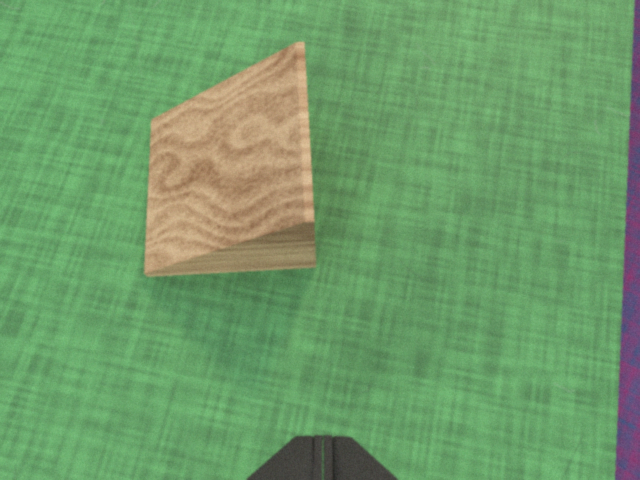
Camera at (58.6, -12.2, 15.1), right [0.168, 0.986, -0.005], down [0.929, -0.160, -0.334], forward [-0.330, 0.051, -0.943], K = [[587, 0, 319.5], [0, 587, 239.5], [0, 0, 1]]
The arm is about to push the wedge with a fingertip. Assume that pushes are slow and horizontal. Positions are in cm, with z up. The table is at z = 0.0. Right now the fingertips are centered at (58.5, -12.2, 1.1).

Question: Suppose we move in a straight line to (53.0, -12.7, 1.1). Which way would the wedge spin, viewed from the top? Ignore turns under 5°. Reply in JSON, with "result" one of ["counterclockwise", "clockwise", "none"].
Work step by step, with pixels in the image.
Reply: The push goes from (323, 443) to (264, 221).
In the image, it goes mostly up.
The center of mass is at (249, 173).
The push's line passes through the center of mass.
Pushing up, through the center of mass, slides it with almost no turn.
Answer: {"result": "none"}
